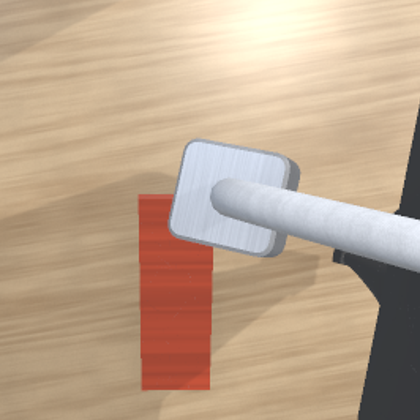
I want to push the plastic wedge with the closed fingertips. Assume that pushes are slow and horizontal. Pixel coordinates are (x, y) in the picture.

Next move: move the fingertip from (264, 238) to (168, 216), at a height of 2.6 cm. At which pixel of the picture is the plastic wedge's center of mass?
(175, 266)

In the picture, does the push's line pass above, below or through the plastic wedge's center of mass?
Above it

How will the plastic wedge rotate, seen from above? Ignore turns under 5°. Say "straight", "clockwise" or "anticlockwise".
anticlockwise
